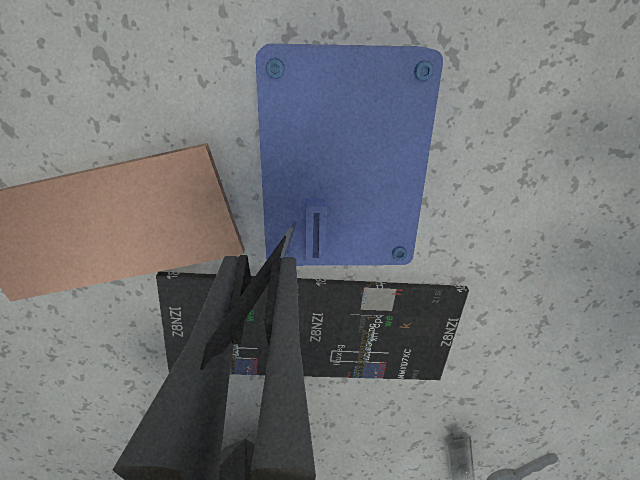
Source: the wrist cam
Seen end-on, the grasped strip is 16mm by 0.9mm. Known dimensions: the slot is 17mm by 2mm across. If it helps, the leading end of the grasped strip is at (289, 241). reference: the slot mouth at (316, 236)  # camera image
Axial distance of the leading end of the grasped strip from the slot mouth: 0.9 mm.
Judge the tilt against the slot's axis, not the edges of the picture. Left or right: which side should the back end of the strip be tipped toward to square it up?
Right
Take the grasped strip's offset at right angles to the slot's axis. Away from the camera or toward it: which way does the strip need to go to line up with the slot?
toward
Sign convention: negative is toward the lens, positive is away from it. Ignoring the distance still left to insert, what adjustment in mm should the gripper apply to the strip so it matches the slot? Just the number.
-1.3
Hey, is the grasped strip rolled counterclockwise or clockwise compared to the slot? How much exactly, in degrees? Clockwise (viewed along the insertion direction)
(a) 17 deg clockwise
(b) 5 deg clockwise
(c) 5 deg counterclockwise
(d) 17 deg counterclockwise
a
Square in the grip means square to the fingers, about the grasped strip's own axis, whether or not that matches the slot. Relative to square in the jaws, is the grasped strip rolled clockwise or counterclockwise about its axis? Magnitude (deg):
17 deg clockwise
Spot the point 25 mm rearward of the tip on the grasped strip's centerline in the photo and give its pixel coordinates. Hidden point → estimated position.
(260, 283)
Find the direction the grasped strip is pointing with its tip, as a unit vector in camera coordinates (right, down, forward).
[0.25, -0.46, 0.85]
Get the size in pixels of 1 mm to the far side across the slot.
2.7
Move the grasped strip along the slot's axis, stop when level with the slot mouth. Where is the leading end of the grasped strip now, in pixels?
(289, 240)
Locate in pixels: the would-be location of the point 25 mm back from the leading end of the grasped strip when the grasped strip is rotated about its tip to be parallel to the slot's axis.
(287, 285)
